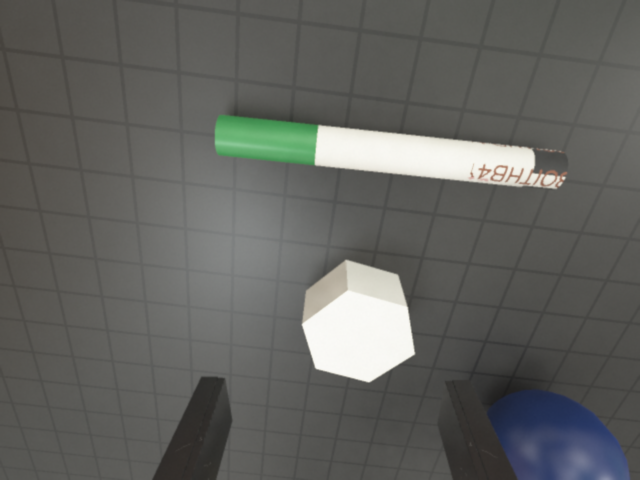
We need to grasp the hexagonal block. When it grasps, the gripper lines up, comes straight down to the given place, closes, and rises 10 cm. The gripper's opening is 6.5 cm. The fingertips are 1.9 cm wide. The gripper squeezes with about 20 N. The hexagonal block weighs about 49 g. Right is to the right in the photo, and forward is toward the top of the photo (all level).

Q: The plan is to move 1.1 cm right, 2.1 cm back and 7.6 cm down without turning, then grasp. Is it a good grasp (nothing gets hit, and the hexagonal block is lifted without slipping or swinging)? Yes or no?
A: Yes

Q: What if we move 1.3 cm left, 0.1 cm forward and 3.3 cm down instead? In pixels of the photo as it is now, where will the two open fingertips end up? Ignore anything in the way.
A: [217, 326] and [384, 327]

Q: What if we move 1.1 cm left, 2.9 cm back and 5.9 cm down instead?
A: [244, 342] and [378, 343]

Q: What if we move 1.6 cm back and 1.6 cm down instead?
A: [244, 395] and [423, 398]

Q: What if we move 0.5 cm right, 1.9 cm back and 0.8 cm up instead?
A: [243, 464] and [453, 469]

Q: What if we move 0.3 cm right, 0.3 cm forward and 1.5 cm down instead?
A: [249, 357] and [440, 359]

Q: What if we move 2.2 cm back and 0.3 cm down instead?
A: [238, 437] and [429, 441]

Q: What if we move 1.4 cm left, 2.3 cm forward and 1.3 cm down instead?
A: [187, 311] and [393, 312]
